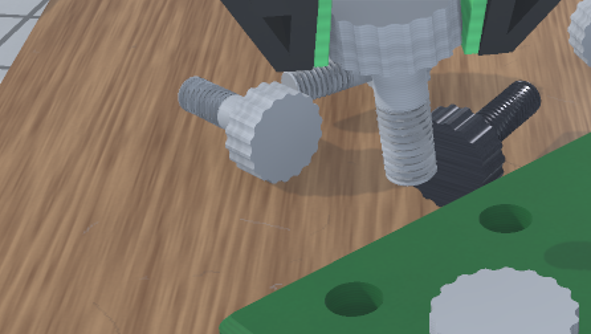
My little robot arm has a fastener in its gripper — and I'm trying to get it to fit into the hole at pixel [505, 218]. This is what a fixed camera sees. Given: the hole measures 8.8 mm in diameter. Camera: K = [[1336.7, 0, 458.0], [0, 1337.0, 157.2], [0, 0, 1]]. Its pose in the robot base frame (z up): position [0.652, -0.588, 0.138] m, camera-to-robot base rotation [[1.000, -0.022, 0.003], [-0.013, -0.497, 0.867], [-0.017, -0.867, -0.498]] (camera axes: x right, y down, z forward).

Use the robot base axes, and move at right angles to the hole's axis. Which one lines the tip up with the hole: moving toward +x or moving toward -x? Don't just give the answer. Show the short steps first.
Move to the right ≈ 14.5 mm, along [1.00, 0.00, 0.00]
Move away from the viewer ≈ 10.3 mm, along [0.00, 1.00, 0.00]
x: 14.5 × 1.0 + 10.3 × 0.0 = 14.5 mm
=> +x
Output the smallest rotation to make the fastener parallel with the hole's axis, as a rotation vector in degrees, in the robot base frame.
[-6, 4, 0]
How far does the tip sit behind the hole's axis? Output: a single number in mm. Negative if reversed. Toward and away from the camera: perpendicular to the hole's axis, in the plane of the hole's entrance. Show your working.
Tip at (411, 171), hole at (505, 218)
Gap along the axis ≈ 15.2 mm
Pushed straight in, it lands at (414, 256)
Its miss has a component of 35.8 px toward the viewer
Scale that way ≈ 3.46 px/mm
Offset = 35.8 / 3.46 = 10.3 mm
=> -10.3
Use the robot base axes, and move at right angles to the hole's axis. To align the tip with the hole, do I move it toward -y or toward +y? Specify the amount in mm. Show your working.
Move to the right ≈ 14.5 mm, along [1.00, 0.00, 0.00]
Move away from the viewer ≈ 10.3 mm, along [0.00, 1.00, 0.00]
y: 14.5 × 0.0 + 10.3 × 1.0 = 10.3 mm
=> +y, 10.3 mm
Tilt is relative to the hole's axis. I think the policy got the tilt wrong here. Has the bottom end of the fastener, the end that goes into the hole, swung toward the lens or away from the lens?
away
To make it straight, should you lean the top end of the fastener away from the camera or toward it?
away
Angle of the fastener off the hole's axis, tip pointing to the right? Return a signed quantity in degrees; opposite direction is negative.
4
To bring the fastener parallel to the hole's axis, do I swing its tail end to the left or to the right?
right
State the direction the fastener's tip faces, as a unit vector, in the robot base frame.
[0.06, 0.10, -0.99]
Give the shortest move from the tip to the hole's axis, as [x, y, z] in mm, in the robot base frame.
[14.6, 10.3, 0.0]
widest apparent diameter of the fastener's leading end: 51 px
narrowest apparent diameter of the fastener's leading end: 30 px
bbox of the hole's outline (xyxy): [478, 204, 532, 233]
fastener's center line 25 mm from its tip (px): (393, 26)
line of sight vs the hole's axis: 58°
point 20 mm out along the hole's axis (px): (505, 108)
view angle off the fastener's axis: 54°
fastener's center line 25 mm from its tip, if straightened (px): (404, 17)
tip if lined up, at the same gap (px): (505, 136)
